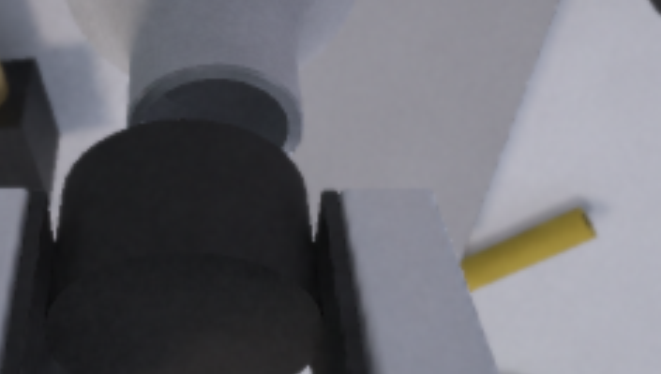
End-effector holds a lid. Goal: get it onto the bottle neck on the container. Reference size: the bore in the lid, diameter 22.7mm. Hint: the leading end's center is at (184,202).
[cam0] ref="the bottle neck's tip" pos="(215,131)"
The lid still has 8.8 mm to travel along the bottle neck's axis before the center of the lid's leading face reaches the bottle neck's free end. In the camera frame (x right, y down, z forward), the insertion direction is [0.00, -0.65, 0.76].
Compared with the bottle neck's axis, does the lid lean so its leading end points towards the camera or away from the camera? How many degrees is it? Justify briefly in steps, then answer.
If it were straight, the lid would be seen about 52° from end-on
It's seen about 51° from end-on
Its back end leans 52 - 51 = 1° towards the camera, so its leading end points away from the camera
Final answer: 1° away
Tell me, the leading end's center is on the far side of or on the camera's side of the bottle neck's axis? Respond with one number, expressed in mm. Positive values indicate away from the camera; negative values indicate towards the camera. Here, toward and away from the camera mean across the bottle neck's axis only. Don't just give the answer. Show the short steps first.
Leading end at (184,202), bottle neck at (215,131)
Gap along the axis ≈ 8.8 mm
Pushed straight on, it lands at (184,142)
Its miss has a component of 11.4 px away from the camera
Scale that way ≈ 5.76 px/mm
Offset = 11.4 / 5.76 = 2.0 mm
Final answer: 2.0
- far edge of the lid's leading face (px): (186,275)
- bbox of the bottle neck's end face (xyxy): [129, 69, 300, 185]
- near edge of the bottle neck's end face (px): (215,69)
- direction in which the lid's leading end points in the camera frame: [0.00, -0.64, 0.77]
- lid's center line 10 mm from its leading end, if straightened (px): (184,280)
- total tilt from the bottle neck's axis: 1°
